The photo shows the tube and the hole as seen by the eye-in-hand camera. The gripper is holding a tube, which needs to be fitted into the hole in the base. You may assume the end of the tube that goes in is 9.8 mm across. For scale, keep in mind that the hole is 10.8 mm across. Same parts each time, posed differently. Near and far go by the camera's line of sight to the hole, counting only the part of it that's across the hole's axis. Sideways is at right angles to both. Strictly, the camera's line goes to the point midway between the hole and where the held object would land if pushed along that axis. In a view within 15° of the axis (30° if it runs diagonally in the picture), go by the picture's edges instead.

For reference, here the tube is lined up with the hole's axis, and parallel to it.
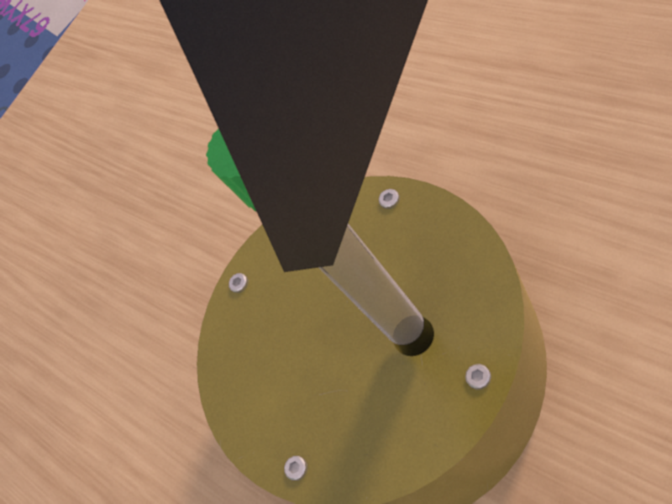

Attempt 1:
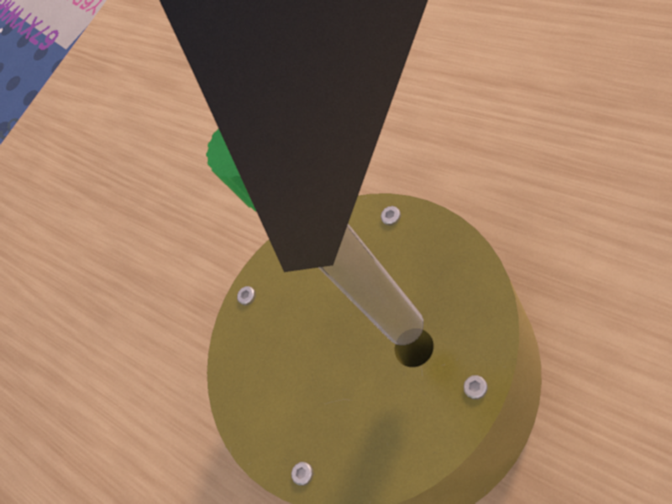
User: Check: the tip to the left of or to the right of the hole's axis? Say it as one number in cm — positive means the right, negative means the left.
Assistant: 0.3
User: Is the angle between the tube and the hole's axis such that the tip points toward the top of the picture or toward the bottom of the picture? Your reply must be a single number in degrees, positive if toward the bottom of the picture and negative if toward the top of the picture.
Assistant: 0
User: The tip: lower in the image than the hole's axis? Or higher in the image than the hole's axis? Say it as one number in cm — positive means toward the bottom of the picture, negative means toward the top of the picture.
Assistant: 0.1
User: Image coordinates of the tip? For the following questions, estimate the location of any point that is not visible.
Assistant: (405, 326)
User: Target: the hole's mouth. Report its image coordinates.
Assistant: (413, 347)

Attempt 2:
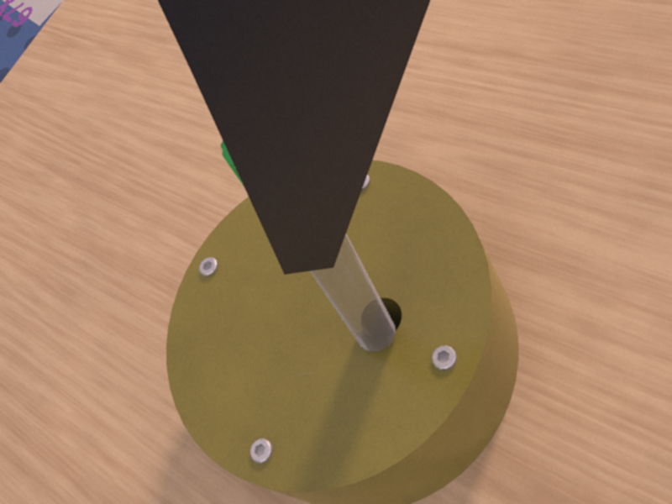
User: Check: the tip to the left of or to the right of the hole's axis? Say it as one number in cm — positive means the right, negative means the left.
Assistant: -0.1
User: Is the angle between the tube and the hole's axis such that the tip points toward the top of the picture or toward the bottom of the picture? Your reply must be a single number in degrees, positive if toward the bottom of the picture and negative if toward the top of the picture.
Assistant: 1
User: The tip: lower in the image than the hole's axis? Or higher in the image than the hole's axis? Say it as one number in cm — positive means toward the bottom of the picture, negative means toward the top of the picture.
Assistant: 0.4
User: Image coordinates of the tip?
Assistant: (376, 334)
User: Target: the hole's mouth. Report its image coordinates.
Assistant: (381, 317)

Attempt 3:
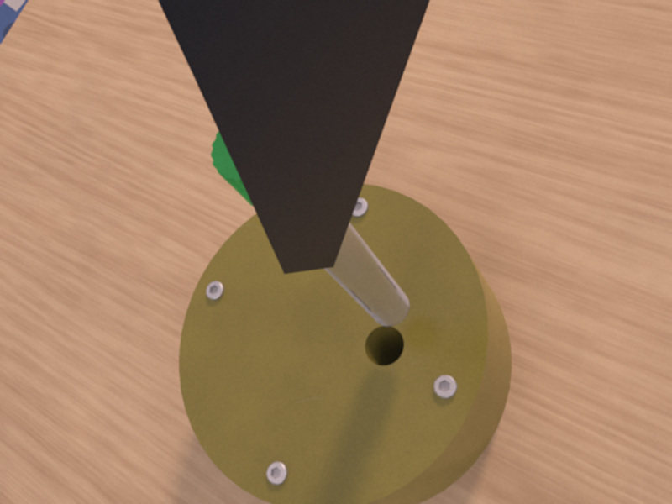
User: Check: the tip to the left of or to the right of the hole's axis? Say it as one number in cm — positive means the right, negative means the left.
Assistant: 0.6
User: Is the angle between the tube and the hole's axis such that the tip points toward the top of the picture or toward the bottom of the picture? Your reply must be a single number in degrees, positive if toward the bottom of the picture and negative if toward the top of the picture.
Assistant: 2
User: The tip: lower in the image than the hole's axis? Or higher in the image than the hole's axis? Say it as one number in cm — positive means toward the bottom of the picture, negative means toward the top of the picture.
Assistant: -0.6
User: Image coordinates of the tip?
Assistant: (391, 308)
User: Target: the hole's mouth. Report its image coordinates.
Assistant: (384, 345)

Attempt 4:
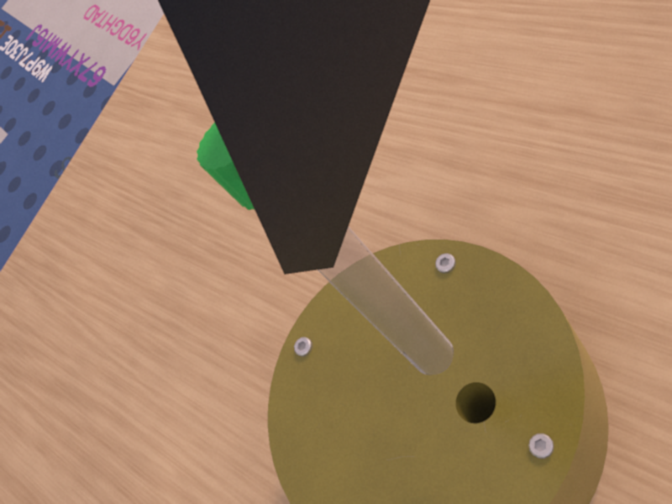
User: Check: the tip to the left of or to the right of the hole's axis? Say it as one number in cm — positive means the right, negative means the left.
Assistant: -0.1
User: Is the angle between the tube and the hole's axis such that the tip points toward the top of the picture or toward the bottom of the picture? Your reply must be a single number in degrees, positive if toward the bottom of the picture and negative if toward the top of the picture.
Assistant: 9
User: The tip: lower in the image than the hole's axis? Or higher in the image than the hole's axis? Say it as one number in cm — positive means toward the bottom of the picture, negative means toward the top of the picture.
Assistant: -0.4
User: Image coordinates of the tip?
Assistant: (435, 357)
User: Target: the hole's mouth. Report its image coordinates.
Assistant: (475, 402)

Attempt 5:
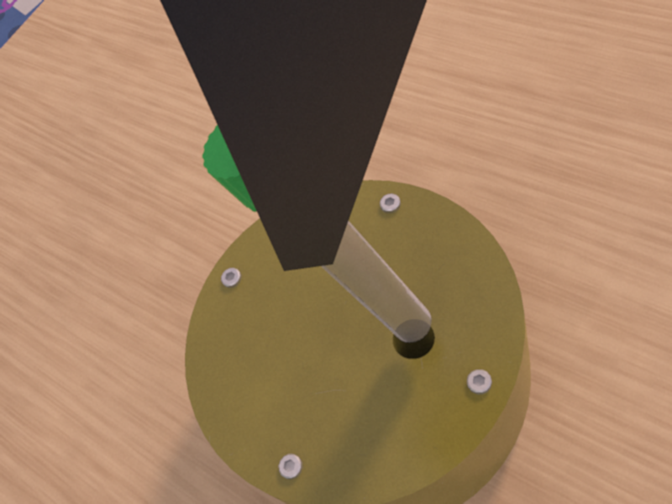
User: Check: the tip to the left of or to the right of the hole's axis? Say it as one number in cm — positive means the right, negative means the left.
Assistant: 0.1
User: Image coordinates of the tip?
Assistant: (413, 324)
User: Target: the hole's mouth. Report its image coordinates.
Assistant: (413, 338)

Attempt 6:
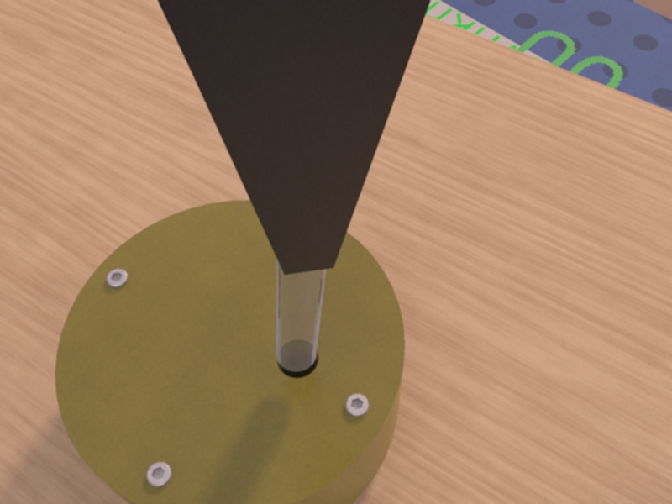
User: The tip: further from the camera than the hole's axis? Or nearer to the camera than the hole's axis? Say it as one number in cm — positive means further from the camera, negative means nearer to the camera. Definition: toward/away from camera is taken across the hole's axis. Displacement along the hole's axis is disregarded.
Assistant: -0.3
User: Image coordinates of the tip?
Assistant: (296, 354)
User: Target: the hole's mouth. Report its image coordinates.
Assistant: (297, 358)
